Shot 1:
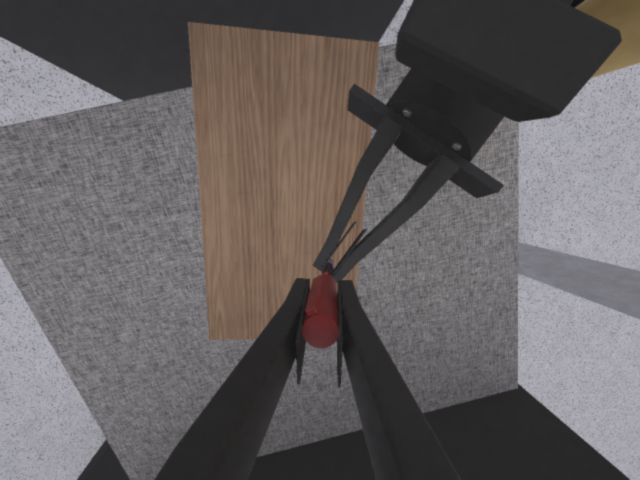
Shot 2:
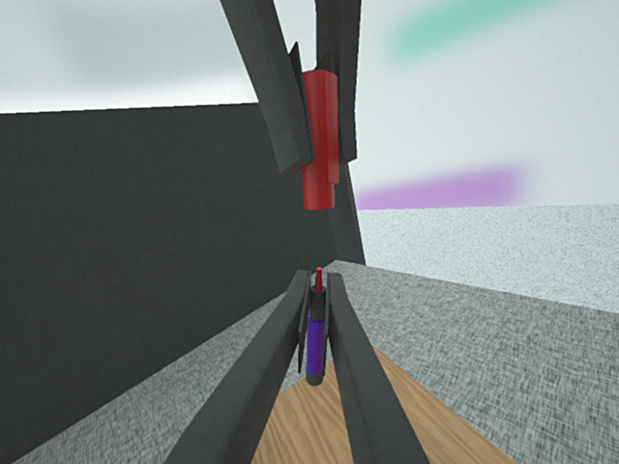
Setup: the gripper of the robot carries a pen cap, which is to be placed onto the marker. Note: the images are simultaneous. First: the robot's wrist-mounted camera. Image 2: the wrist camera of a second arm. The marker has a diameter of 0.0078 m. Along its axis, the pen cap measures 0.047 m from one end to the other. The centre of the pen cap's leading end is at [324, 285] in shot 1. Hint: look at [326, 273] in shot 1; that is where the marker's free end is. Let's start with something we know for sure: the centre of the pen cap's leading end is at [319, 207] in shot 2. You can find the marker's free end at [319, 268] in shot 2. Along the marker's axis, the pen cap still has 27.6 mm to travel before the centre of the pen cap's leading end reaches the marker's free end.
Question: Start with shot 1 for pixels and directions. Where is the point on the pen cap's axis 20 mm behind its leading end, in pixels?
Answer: [323, 300]
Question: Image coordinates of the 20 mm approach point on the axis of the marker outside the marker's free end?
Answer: [325, 278]
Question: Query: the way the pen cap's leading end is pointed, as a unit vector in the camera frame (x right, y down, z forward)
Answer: [0.08, -0.20, 0.98]
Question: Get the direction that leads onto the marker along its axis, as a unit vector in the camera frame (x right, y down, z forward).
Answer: [0.08, -0.04, 1.00]
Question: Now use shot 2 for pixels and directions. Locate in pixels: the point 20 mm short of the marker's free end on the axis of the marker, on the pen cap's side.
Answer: [321, 226]
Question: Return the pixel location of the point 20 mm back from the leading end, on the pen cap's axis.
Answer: [316, 156]
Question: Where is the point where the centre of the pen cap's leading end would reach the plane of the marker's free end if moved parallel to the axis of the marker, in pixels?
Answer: [316, 266]
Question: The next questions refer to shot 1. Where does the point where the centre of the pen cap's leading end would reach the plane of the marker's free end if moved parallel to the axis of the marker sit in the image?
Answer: [325, 277]
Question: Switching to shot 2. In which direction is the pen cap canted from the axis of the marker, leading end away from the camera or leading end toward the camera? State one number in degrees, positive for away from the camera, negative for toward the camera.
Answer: -8
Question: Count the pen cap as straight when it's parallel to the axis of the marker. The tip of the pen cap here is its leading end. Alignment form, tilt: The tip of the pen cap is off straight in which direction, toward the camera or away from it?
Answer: The tip is off straight by 8° toward the camera.
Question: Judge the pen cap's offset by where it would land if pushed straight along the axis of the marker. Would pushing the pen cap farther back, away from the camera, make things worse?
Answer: Yes
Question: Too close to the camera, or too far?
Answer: Too far.
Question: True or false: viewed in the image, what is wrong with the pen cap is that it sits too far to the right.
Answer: False
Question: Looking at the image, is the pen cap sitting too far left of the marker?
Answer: Yes
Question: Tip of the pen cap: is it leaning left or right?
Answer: Right.
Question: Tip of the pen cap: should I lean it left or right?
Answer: Left.
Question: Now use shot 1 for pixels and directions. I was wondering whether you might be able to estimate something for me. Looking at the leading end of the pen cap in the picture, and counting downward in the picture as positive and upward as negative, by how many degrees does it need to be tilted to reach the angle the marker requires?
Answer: +9°
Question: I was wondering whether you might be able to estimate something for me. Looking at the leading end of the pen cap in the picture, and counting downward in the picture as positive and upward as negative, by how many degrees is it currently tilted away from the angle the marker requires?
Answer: -9°
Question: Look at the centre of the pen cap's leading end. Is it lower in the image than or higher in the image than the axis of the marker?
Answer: lower
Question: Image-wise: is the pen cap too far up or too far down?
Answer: Too far down
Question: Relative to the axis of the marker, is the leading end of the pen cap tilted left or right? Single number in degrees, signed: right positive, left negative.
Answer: 0
